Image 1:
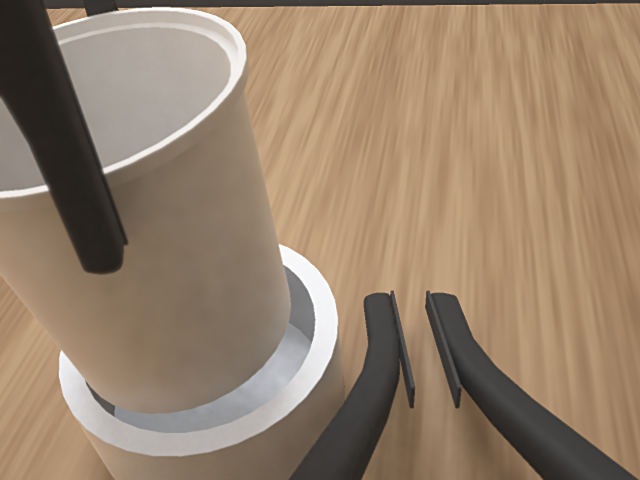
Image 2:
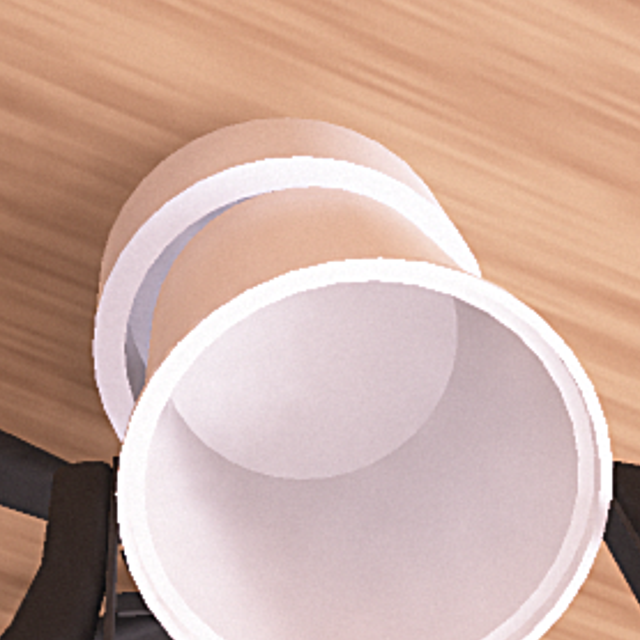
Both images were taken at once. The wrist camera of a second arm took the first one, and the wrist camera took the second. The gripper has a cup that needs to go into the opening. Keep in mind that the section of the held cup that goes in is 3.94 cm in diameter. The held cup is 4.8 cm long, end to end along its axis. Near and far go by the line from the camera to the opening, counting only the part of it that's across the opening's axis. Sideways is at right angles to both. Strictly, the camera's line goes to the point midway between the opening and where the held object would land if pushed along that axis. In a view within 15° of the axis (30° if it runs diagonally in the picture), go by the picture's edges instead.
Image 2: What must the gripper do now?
Swing the cup's back end 4 deg further from the camera, pivoting on its leading end. Shift the cup 2.2 mm to the left and 1.6 mm further from the camera. Then guide it straight in.
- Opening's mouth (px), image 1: (199, 328)
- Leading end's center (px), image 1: (185, 318)
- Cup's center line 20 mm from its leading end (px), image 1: (148, 240)
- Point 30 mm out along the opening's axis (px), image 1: (157, 201)
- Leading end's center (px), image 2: (307, 339)
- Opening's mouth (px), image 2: (292, 351)
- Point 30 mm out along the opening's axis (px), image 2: (318, 456)
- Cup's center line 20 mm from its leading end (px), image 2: (326, 393)
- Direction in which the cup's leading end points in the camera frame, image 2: [-0.01, -0.31, 0.95]
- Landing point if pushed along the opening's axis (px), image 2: (306, 335)
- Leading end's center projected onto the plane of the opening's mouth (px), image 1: (187, 324)

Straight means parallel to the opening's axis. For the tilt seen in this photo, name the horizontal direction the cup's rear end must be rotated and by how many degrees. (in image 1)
Right, 4°
